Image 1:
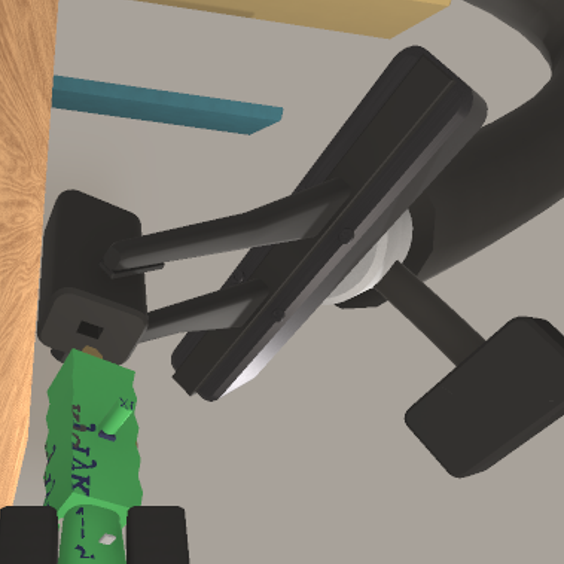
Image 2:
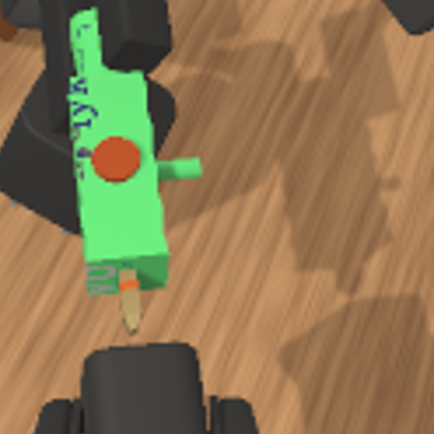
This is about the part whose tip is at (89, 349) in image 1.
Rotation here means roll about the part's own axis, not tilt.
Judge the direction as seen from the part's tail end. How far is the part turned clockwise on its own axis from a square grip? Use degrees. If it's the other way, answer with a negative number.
26.2

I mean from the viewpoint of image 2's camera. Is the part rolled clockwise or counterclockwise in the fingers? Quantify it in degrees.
Counterclockwise, 26.2°

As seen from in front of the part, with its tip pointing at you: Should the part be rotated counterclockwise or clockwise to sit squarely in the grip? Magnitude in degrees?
Clockwise, 26.2°

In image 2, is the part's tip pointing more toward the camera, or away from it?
Toward

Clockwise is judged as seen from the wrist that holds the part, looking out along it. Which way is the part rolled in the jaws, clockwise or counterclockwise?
Clockwise
